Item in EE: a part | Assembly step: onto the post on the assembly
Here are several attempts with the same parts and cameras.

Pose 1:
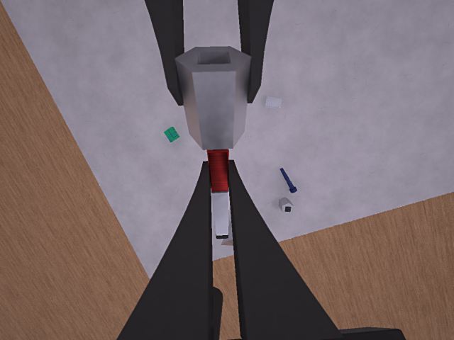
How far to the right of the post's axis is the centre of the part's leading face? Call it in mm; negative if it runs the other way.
0.0
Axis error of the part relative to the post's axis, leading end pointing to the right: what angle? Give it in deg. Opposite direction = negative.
0
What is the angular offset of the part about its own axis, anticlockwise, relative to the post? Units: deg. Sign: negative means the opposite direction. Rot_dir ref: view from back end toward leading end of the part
0
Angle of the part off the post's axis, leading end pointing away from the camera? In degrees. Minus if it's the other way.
0
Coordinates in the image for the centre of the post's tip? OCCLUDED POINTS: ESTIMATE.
[217, 143]
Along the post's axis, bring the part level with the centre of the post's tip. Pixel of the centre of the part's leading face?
[217, 143]
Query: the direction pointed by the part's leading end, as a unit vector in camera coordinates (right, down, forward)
[0.00, 0.64, 0.77]

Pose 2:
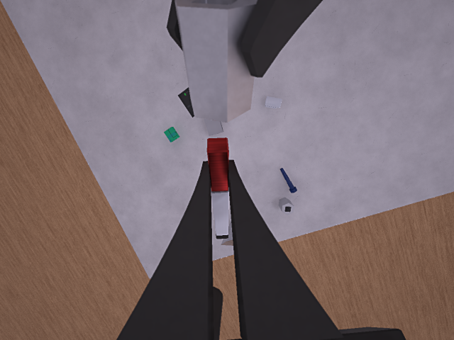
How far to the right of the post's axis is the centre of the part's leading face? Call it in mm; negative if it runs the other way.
2.0
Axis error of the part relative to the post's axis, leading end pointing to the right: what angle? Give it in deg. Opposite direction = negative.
0
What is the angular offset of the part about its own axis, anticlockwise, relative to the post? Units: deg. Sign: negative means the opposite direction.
-20
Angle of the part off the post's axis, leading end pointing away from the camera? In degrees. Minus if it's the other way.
0
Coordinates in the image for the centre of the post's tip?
[217, 143]
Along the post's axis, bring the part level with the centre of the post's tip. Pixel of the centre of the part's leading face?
[220, 142]
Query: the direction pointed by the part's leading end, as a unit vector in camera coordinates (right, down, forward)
[0.00, 0.64, 0.77]

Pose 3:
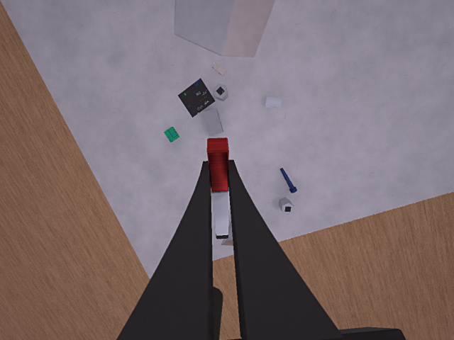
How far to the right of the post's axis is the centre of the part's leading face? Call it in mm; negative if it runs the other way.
0.6
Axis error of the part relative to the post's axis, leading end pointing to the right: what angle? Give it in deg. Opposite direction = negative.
-17
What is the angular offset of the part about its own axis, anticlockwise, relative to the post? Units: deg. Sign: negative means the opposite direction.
-23
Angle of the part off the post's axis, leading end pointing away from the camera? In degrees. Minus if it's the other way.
-1
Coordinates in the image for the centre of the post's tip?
[217, 143]
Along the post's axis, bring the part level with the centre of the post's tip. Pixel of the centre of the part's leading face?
[218, 150]
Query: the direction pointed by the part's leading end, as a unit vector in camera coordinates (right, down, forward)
[-0.29, 0.64, 0.72]
